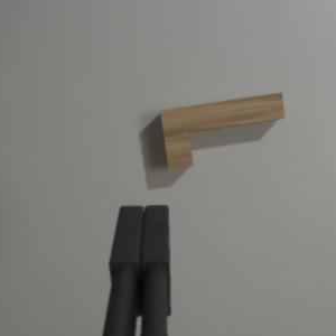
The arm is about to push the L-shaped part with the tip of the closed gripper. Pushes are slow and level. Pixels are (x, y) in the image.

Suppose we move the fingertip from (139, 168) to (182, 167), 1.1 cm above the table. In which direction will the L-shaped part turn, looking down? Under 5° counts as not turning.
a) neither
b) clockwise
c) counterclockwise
c
